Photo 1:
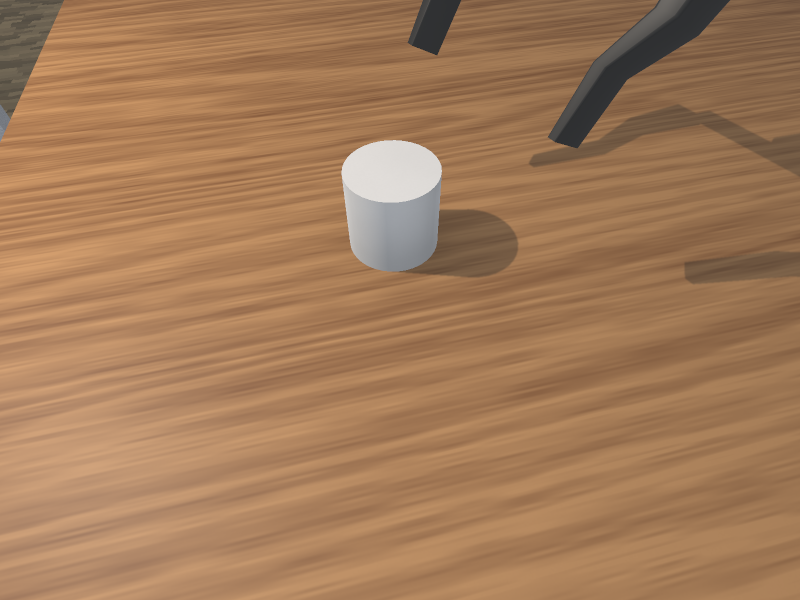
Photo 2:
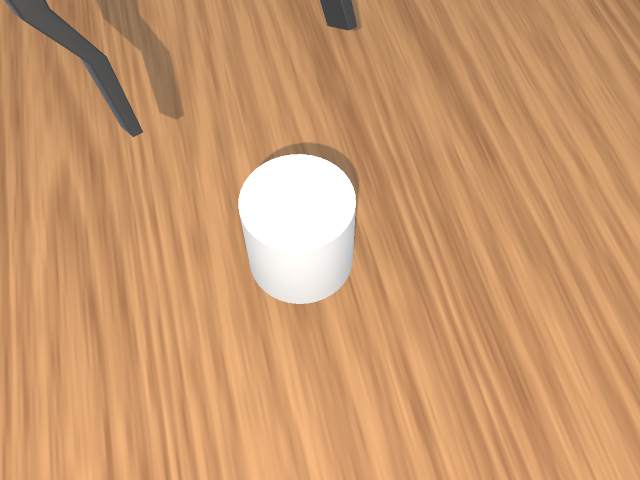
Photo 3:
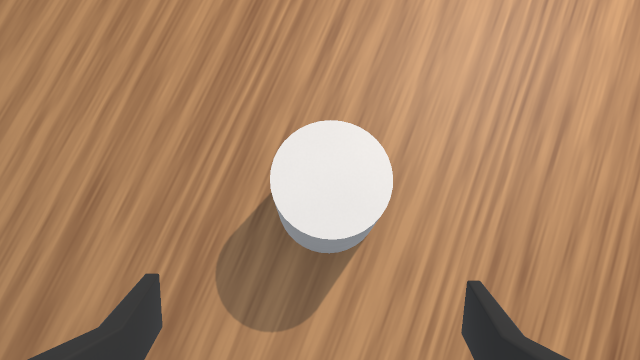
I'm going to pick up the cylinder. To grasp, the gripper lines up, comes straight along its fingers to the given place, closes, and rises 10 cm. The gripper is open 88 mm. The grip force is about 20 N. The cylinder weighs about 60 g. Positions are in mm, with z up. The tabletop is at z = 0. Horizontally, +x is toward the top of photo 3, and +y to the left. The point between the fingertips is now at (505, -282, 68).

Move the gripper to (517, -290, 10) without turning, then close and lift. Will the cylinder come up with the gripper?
No

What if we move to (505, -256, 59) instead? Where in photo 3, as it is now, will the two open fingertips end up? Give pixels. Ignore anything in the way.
(82, 301) and (369, 308)
